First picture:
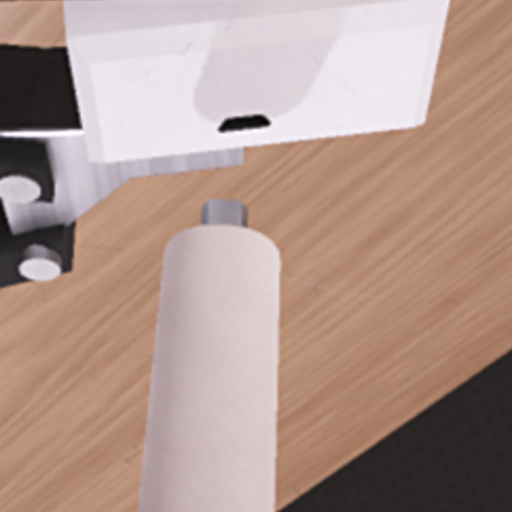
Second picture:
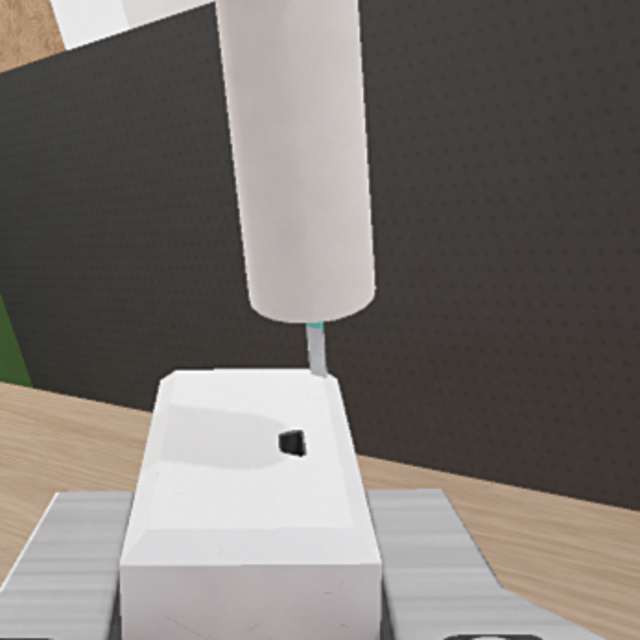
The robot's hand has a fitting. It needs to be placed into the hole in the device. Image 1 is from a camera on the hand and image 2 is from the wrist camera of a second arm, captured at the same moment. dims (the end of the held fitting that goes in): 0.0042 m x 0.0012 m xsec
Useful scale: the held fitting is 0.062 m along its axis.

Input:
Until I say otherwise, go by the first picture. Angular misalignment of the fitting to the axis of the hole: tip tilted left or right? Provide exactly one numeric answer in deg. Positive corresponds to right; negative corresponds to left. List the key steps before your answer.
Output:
Tip at (225, 203)
20 mm back along its center line: (213, 396)
If it were straight, that would be at (258, 406)
The difference has a component of 42.4 px left
At about 12.64 px/mm, that's 42.4 / 12.64 = 3.4 mm
Its rear end leans asin(3.4 / 20) = 10° that way, so its tip points right
=> 10
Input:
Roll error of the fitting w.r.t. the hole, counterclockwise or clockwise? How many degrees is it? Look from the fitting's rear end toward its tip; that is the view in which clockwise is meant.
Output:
clockwise, 3 degrees
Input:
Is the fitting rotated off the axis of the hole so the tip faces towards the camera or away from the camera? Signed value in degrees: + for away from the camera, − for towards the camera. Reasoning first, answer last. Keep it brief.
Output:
If it were straight, the fitting would be seen about 55° from end-on
It's seen about 49° from end-on
Its rear end leans 55 - 49 = 6° towards the camera, so its tip points away from the camera
=> 6
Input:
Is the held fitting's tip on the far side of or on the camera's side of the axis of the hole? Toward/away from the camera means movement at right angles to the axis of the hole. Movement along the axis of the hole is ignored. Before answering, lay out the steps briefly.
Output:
The first picture: tip at (225, 203), hole at (244, 123)
The second picture: tip at (318, 364), hole at (292, 442)
Let g be the gap along the axis, d the offset away from the first picture's camera, and s the offset to the right in the first picture
s ≈ -3.0 mm
In the first picture it looks 6.7 mm out along the axis: 0.78 g + 0.63 d + 0.01 s = 6.7
In the second picture it looks 1.9 mm across the axis (right is positive): 0.99 d - 0.14 s = 1.9
Solving: g = 7.4 mm, d = 1.5 mm
=> far side
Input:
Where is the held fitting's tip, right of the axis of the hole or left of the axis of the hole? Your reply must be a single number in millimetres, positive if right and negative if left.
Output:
-3.0
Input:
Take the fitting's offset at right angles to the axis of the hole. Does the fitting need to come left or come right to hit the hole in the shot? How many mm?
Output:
Right, 3.0 mm
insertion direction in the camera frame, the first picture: [-0.12, -0.83, 0.54]
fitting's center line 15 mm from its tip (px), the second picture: (301, 173)
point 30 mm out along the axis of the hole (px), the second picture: (292, 53)
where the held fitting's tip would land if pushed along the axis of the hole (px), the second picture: (317, 458)
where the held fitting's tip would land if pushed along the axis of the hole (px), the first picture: (214, 139)
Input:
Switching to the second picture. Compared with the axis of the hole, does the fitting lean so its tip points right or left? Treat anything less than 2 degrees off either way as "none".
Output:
right
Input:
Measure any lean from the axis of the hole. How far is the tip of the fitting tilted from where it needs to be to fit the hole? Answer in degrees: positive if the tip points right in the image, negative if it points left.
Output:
+5°
